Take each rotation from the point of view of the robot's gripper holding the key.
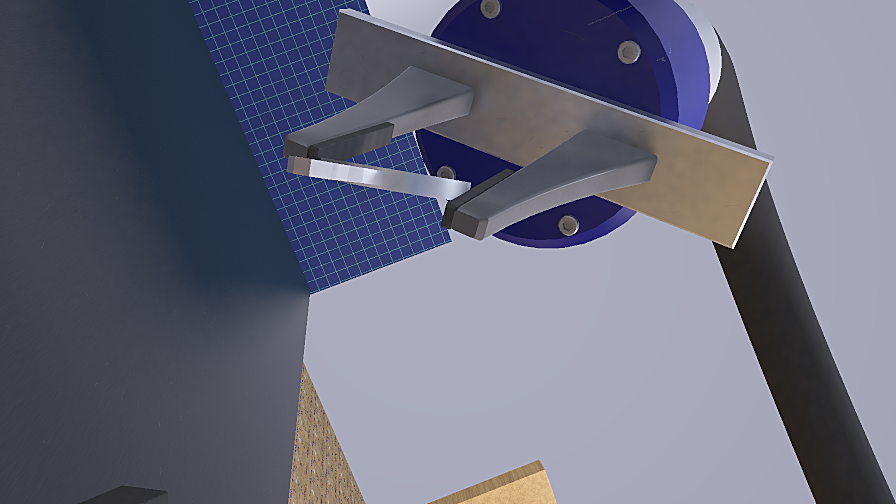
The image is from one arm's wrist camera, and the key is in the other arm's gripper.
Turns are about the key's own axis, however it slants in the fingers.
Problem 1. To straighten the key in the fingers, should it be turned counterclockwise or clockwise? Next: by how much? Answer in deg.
12 degrees counterclockwise
